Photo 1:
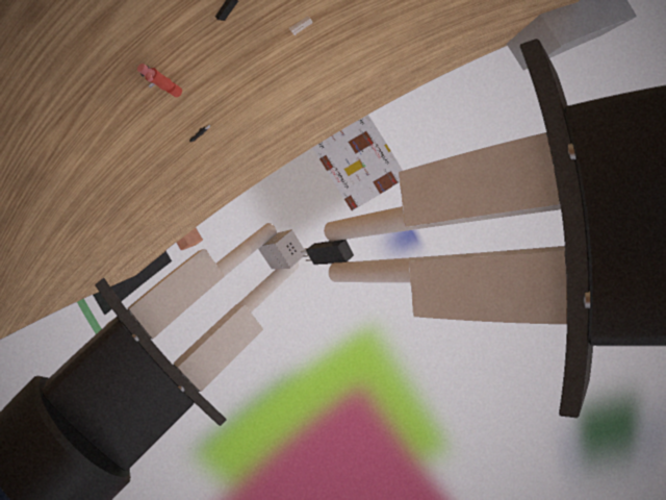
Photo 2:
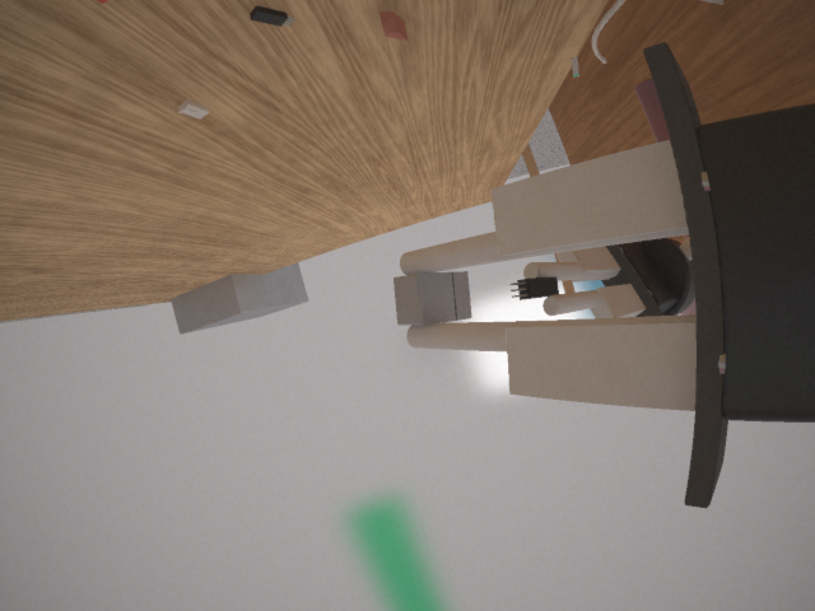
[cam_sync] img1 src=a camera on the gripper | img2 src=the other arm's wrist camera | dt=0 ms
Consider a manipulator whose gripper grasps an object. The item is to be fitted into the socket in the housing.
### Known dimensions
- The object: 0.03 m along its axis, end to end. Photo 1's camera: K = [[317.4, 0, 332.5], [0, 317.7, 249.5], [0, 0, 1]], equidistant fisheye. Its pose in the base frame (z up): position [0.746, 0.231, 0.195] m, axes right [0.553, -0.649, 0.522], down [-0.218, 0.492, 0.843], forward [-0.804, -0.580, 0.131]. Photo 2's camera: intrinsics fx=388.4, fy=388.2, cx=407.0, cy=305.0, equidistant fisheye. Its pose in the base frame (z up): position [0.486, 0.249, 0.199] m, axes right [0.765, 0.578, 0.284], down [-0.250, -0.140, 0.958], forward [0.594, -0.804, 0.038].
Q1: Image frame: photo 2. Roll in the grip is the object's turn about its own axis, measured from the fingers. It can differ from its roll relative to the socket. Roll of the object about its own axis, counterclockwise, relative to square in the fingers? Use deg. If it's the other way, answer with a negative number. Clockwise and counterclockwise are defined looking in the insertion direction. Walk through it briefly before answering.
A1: Across its tip, its midline runs from [512, 283] to [514, 297]
Square in the fingers, that would run from [510, 284] to [517, 296]
So it's rolled about 28° counterclockwise
Answer: 28
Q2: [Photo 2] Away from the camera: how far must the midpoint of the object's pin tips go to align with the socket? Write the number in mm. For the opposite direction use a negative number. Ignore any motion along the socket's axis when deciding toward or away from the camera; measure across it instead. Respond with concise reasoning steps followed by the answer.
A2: Photo 2: tip at [513, 290], socket at [456, 295]
Photo 1: tip at [305, 254], socket at [291, 248]
Let g be the gap along the axis, d the offset away from photo 2's camera, and s the offset downward in photo 2
s ≈ -0.1 mm
In photo 2 it looks 23.6 mm out along the axis: 0.72 g - 0.69 d = 23.6
In photo 1 it looks 6.3 mm out along the axis: 0.53 g + 0.75 d + 0.4 s = 6.3
Solving: g = 24.4 mm, d = -8.8 mm
Answer: 8.8
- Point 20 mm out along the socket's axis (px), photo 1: [311, 245]
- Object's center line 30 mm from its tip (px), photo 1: [345, 250]
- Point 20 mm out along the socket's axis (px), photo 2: [491, 292]
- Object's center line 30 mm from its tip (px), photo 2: [552, 286]
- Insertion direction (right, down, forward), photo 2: [-0.80, 0.08, -0.59]
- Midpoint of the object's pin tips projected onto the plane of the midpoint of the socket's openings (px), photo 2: [473, 294]
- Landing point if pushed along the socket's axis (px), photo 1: [280, 257]
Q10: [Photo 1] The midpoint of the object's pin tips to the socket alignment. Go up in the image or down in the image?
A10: Up
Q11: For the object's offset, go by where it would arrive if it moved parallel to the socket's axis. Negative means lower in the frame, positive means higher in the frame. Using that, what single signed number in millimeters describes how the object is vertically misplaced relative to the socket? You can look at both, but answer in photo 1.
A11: -4.2 mm
